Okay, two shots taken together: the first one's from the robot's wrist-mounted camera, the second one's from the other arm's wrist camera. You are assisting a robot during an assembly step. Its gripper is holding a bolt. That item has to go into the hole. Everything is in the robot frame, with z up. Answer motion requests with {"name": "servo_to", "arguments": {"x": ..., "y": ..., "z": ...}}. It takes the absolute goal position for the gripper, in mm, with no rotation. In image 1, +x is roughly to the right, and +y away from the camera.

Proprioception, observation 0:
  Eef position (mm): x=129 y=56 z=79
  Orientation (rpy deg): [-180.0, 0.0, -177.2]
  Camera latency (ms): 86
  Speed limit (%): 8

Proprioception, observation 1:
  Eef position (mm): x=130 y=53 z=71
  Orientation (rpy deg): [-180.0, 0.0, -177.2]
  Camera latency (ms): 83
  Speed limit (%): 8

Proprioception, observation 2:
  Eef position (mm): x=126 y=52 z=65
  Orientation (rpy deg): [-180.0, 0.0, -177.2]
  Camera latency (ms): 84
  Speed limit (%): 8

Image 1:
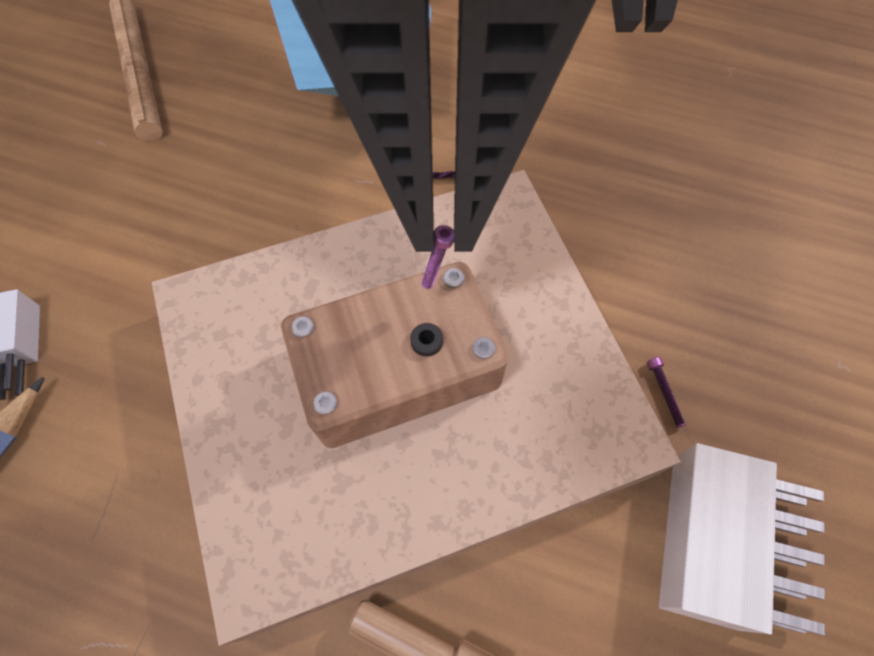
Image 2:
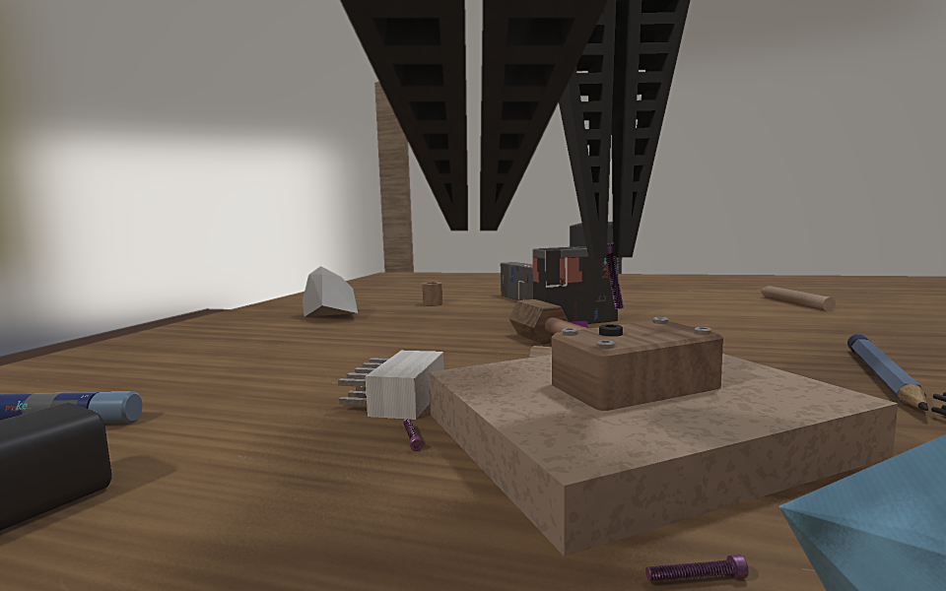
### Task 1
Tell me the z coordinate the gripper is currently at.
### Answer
65

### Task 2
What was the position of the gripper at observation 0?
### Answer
x=129 y=56 z=79

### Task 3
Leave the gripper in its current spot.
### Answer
{"name": "servo_to", "arguments": {"x": 126, "y": 52, "z": 65}}
